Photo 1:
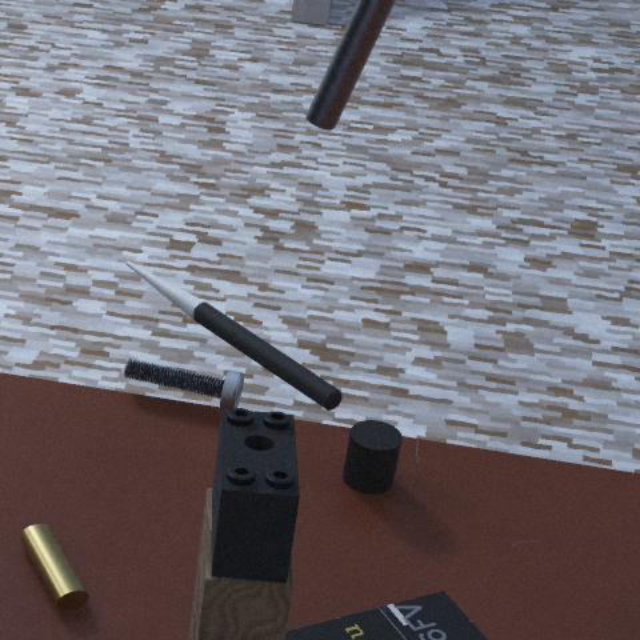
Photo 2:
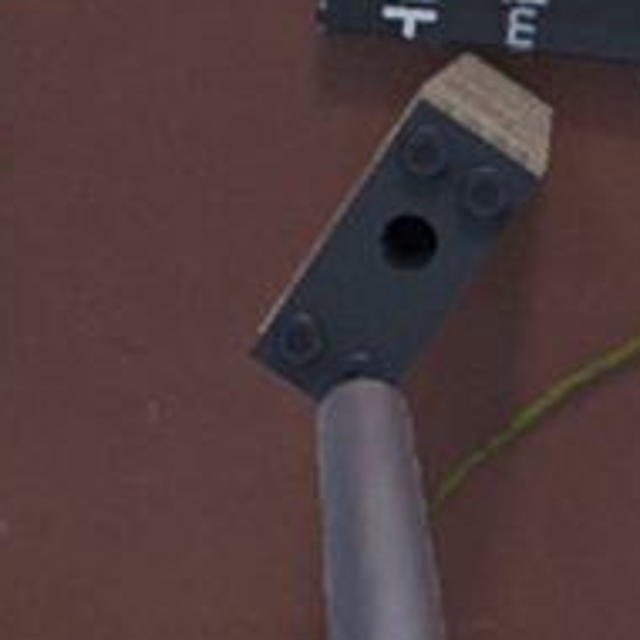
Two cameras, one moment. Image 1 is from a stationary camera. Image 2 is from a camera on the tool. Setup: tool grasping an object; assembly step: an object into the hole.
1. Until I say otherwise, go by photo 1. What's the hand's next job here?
Swing the object's back end 15.7° to the left and 9.0° away from the viewer, pivoting on its leading end. Shift the object 3.9 mm to the left and 4.7 mm away from the viewer. Then slide it straight in.
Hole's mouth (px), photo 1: [259, 442]
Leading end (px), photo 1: [320, 120]
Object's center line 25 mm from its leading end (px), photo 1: [370, 15]
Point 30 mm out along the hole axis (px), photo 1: [274, 329]
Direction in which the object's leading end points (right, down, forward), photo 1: [-0.27, 0.70, 0.66]
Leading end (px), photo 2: [363, 421]
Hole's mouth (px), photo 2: [408, 242]
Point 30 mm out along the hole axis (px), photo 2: [396, 266]
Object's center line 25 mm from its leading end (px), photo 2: [385, 623]
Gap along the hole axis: 81.5 mm
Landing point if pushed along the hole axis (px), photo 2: [409, 292]
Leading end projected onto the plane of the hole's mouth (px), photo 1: [274, 454]
